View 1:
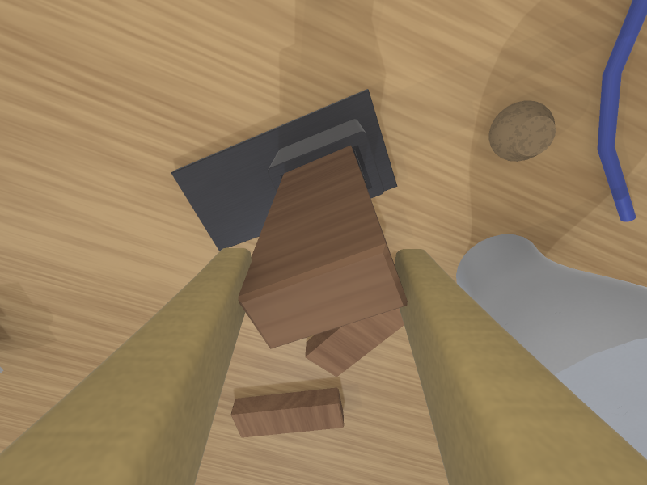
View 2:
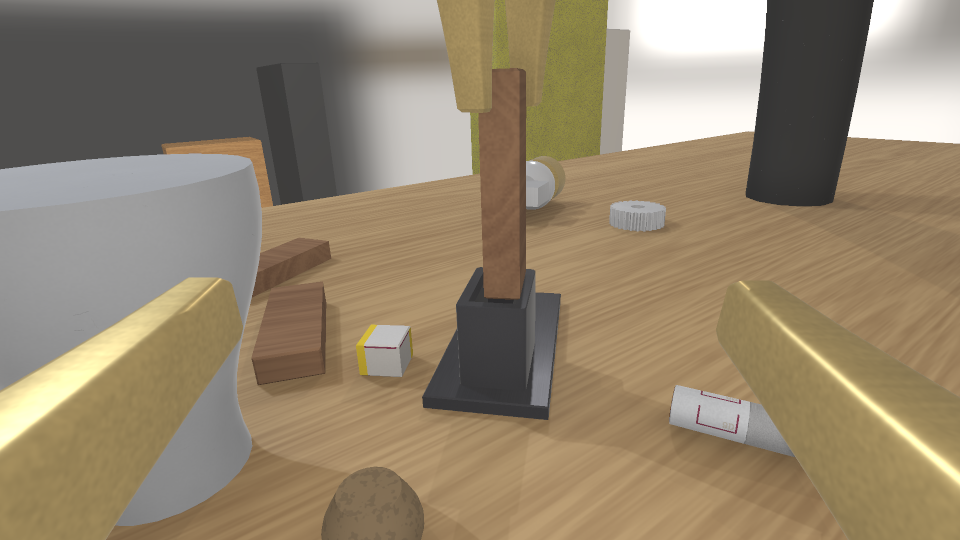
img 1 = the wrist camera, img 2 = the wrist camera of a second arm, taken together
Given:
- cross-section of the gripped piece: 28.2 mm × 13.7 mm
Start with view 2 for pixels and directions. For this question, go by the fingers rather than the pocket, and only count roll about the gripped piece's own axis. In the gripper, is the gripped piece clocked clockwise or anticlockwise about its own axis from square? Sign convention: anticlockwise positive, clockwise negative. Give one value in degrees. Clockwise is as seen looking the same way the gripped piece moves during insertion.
23

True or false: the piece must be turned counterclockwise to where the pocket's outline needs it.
False

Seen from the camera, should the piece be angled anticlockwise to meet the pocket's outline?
No

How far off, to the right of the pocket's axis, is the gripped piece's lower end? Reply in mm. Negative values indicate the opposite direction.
3.1
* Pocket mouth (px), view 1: [326, 181]
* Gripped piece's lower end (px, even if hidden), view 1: [323, 174]
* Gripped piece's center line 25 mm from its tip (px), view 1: [323, 196]
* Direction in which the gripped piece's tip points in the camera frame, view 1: [0.00, -0.46, 0.89]
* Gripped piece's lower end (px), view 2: [506, 285]
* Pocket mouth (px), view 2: [498, 285]
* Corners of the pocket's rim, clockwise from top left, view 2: [487, 272], [521, 273], [512, 301], [473, 299]
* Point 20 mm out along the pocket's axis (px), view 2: [497, 238]
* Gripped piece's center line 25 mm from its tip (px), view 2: [505, 226]
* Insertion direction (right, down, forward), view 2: [0.03, 0.93, 0.36]
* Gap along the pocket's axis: 0.1 mm
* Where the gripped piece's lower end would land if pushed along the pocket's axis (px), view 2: [506, 286]
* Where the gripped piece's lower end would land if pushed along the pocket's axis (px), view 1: [323, 174]
